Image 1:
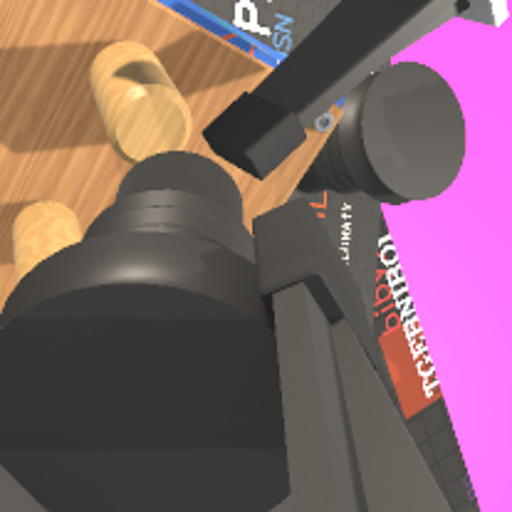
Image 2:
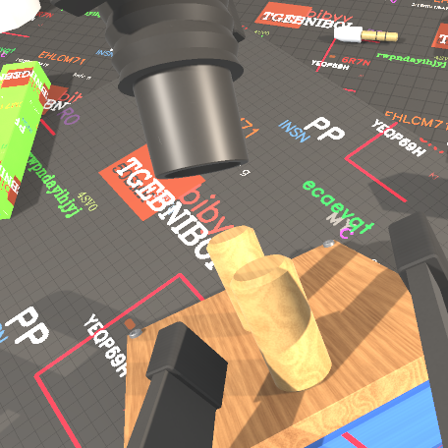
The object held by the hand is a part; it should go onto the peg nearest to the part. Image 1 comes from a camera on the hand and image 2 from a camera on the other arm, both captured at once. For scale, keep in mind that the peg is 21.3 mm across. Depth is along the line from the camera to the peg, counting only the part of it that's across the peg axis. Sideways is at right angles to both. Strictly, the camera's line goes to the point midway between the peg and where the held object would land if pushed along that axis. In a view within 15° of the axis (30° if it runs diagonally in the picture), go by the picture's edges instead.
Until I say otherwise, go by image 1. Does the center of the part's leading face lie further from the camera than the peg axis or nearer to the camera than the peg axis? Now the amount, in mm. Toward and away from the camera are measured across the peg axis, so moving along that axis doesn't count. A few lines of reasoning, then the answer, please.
Image 1: leading end at [179, 209], peg at [151, 129]
Image 2: leading end at [203, 170], peg at [258, 267]
Let g be the gap along the axis, d the offset away from image 1's camera, and s the offset to the right in image 1
s ≈ -2.2 mm
In image 1 it looks 17.7 mm out along the axis: 0.38 g + 0.93 d + 0.01 s = 17.7
In image 2 it looks 32.6 mm out along the axis: 0.95 g + 0.16 d - 0.28 s = 32.6
Solving: g = 32.7 mm, d = 5.7 mm
Answer: further, 5.7 mm
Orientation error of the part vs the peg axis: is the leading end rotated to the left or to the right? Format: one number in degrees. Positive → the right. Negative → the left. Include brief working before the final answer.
Leading end at [179, 209]
50 mm back along its center line: [156, 356]
If it were straight, that would be at [240, 341]
The difference has a component of 82.5 px to the left
At about 6.07 px/mm, that's 82.5 / 6.07 = 13.6 mm
Its back end leans asin(13.6 / 50) = 16° that way, so its leading end points to the right
Answer: 16
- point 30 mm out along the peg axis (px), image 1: [175, 178]
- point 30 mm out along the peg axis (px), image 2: [220, 176]
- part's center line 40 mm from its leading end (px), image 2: [169, 22]
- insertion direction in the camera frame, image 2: [0.33, 0.84, 0.43]
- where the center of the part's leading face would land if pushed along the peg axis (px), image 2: [245, 267]
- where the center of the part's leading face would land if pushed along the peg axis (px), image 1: [152, 153]
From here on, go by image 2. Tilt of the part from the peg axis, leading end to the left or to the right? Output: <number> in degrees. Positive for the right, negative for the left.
-11
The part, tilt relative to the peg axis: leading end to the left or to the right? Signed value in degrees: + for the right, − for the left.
-11
